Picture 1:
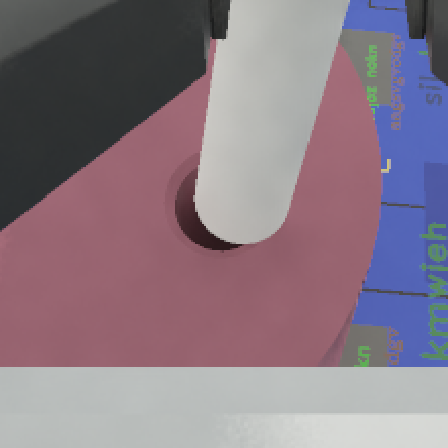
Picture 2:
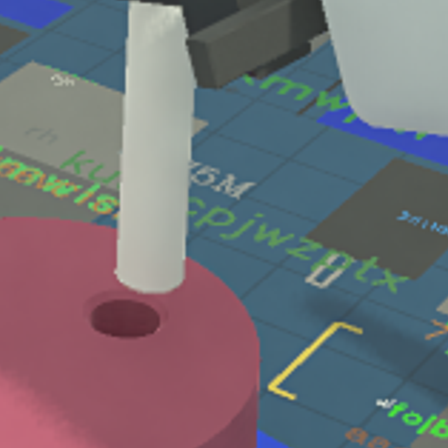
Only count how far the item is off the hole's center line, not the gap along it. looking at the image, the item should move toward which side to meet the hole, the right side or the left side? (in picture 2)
the left side

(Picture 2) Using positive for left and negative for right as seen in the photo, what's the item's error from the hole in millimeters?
-5.0 mm

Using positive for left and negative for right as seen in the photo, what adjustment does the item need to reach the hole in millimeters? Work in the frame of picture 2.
+5.0 mm

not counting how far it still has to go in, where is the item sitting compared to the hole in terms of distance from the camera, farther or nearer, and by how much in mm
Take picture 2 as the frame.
nearer, 0.6 mm

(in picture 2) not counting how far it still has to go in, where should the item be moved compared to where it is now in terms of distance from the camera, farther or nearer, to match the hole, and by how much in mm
farther, 0.6 mm

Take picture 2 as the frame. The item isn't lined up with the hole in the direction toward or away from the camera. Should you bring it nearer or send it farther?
Farther

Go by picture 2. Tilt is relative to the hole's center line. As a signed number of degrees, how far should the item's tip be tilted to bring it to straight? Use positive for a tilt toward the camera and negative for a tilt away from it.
-5.2°

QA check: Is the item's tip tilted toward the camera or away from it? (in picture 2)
The tip is tilted 5.2° toward the camera.

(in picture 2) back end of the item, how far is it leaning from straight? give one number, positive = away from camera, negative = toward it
+5.2°
